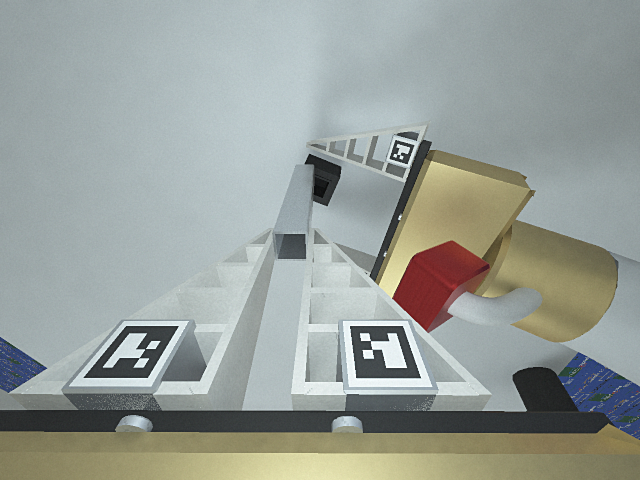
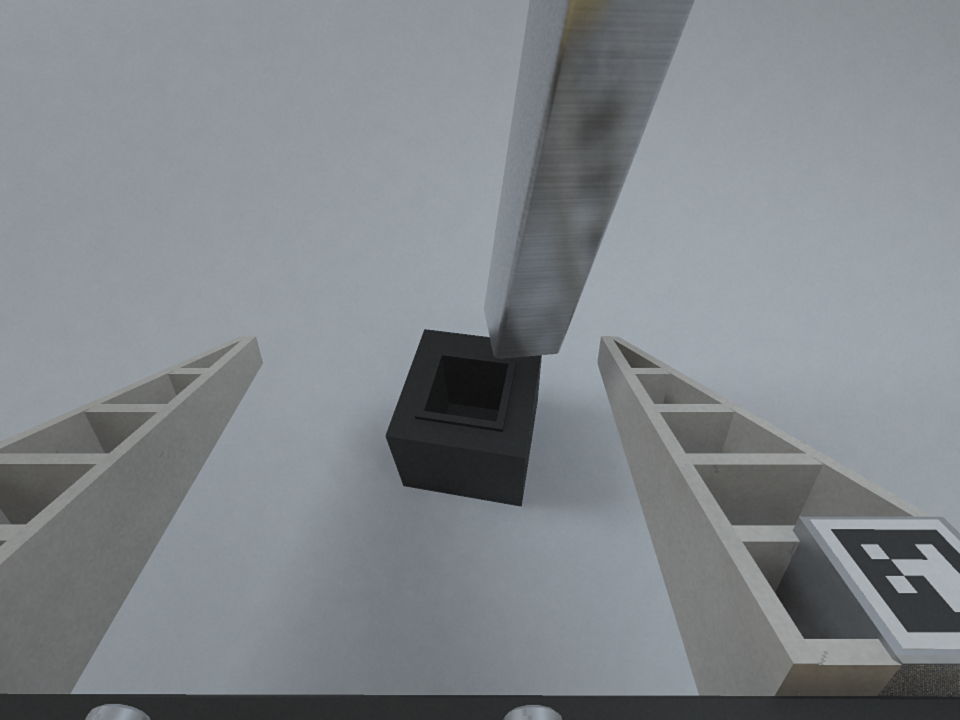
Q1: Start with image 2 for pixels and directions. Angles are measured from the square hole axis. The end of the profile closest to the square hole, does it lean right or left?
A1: It leans left.
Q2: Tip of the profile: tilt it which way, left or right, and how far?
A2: 7° to the right
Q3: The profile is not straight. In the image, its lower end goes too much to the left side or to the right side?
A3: left
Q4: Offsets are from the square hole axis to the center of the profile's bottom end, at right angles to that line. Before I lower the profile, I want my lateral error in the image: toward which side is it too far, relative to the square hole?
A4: The right.
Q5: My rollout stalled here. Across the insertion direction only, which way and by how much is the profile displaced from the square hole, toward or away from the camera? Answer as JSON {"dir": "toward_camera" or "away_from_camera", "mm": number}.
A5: {"dir": "away_from_camera", "mm": 10.9}
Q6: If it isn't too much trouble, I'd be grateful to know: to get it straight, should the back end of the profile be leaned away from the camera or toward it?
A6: Away
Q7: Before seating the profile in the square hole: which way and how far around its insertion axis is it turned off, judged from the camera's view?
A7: counterclockwise 21°
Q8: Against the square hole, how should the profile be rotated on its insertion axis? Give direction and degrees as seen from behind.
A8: Clockwise 21°
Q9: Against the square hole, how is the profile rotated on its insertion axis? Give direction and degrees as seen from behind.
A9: Anticlockwise 21°
